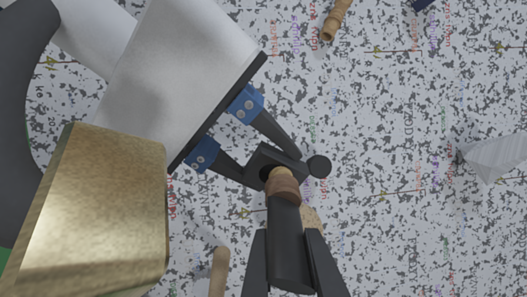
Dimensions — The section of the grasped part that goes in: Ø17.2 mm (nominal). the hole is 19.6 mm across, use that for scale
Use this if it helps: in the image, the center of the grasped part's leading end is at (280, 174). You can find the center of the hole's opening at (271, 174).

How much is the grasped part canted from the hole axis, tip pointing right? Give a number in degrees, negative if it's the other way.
0

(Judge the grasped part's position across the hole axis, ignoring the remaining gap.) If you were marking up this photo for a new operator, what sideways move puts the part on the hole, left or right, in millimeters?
Left, 6.6 mm

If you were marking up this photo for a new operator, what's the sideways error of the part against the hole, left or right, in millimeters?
Right, 6.6 mm

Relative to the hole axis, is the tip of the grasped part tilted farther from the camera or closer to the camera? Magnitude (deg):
0 deg

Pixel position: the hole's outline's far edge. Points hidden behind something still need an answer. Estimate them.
(272, 184)

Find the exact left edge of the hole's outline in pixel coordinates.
(258, 175)

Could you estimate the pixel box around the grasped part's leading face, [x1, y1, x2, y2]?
[270, 166, 290, 182]

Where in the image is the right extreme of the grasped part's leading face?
(290, 173)

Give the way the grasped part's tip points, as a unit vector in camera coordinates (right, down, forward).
[0.01, -0.51, 0.86]

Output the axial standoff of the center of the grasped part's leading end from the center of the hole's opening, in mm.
2.4 mm

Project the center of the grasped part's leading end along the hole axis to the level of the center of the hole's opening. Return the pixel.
(280, 172)

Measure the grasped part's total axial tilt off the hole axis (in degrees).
0 deg
